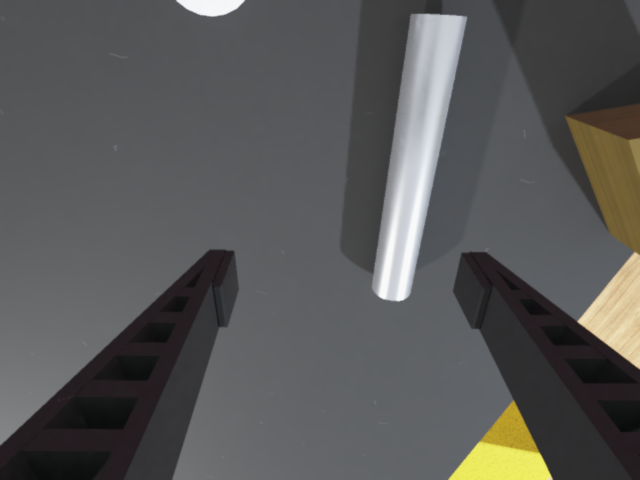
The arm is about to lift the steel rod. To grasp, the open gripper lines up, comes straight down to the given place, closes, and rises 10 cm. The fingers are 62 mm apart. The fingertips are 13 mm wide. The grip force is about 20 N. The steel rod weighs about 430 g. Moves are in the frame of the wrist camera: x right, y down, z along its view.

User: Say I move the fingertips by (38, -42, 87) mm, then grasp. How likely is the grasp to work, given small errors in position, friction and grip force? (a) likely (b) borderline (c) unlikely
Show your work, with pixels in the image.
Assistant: Open fingertips: (348, 173) and (470, 174)
Their height above the table: 8 mm
Way in: clear.
The fingers overlap it by 15 mm from their tips.
Width at the pads: 22 mm
Once gripped, the pads press on it head-on.
Weight: about 430 g
Center of mass: (410, 176), 0 mm horizontally from the middle of where it's gripped
The pads can hold that.
Answer: a
